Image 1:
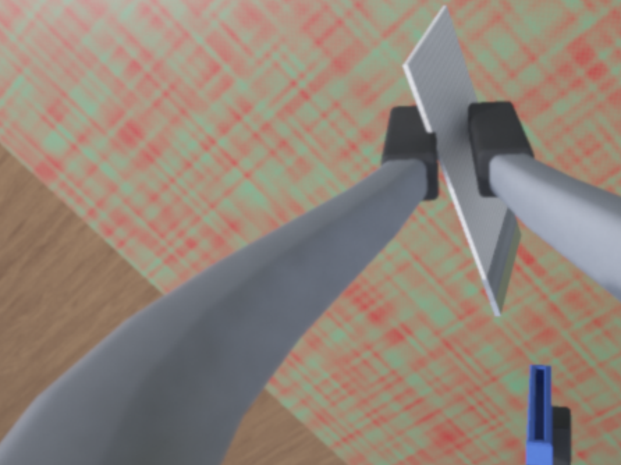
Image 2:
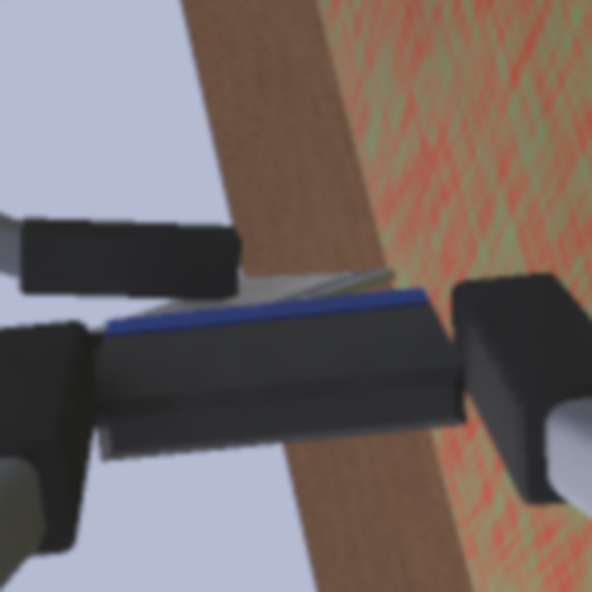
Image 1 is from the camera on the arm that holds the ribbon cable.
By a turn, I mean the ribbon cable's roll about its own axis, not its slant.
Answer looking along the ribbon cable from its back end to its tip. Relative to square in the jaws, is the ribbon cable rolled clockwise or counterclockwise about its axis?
clockwise
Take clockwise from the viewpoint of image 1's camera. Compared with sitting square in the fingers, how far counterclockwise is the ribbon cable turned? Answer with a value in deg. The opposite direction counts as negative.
-17
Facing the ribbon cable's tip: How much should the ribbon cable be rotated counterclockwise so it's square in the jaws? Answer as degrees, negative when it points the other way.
-17
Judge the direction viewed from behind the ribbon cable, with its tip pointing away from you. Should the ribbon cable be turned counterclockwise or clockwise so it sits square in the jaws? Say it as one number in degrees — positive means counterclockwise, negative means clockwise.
17
